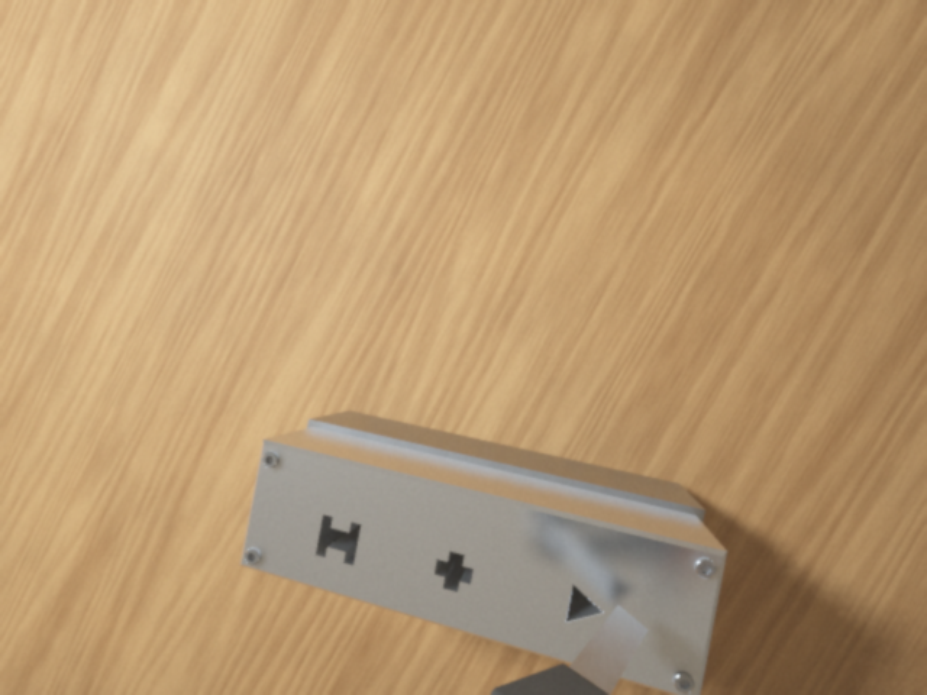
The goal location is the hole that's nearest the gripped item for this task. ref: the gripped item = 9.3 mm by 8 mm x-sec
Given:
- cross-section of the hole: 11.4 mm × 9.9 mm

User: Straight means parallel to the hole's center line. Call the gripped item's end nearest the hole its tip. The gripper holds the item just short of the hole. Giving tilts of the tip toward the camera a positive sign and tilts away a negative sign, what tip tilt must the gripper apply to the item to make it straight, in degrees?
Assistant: +5°
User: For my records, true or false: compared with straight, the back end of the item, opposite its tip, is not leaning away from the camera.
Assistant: True
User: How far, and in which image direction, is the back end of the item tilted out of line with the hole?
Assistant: 21° to the left
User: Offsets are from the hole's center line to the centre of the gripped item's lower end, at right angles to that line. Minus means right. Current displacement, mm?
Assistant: -12.5 mm
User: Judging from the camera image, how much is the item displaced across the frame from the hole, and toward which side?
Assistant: 12.5 mm toward the right
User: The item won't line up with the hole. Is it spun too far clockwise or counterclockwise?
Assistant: It's spun 10° too far counterclockwise.
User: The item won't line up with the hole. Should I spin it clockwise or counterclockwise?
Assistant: Spin it 10° clockwise.
